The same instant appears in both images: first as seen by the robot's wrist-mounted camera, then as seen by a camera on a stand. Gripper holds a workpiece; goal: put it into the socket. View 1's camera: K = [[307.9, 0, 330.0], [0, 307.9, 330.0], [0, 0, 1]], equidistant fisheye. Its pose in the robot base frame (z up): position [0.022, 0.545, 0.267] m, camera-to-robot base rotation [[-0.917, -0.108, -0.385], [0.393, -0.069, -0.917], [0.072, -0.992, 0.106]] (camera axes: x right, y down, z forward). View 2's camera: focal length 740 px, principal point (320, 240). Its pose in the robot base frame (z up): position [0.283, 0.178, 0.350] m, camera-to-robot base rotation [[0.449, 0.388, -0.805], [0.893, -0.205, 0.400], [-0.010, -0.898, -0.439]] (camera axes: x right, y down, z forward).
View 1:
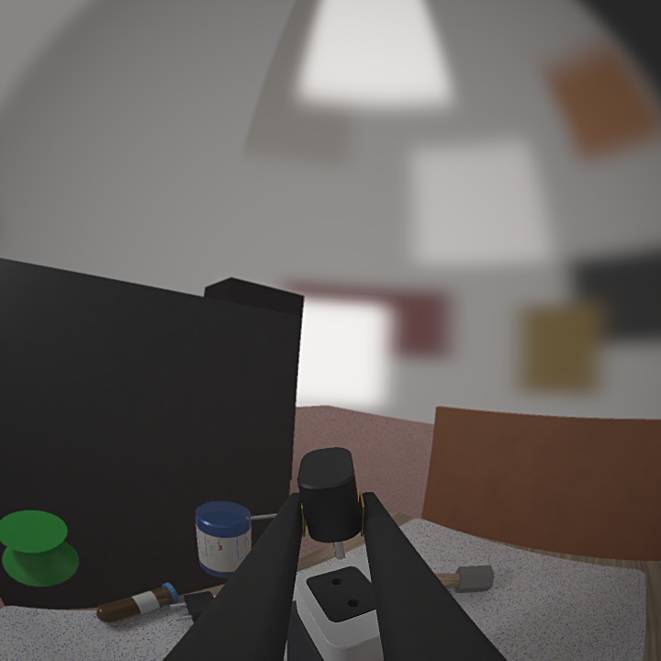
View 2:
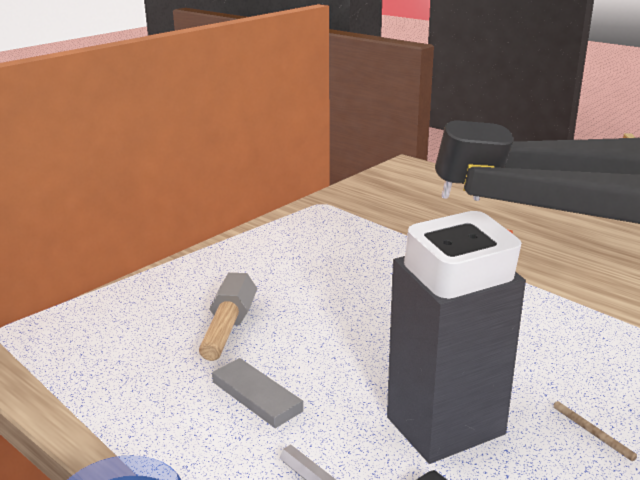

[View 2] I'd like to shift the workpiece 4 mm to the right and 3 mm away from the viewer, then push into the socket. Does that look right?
Not yet. Tilt the workpiece's tail end 6° to the left and 5° away from the viewer, pivoting on its tip. Turn it 23° anticlockwise, as seen from its tail end. Then make that move, and push it straight in.
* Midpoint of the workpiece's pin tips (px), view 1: (340, 544)
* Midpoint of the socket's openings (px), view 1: (344, 591)
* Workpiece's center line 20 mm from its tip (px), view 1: (334, 512)
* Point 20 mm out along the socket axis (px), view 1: (344, 564)
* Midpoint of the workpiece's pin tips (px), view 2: (460, 198)
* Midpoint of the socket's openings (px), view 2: (460, 239)
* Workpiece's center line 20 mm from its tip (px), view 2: (468, 169)
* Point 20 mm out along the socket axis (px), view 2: (465, 210)
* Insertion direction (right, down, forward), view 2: [-0.04, 0.85, 0.53]
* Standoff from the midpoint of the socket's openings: 29 mm
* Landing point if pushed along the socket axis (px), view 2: (453, 240)
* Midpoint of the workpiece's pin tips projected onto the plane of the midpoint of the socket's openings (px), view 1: (341, 586)

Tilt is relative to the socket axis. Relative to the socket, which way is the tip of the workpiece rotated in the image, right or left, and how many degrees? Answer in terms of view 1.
Right, 6 degrees

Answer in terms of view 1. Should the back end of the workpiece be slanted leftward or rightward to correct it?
It should be slanted rightward.
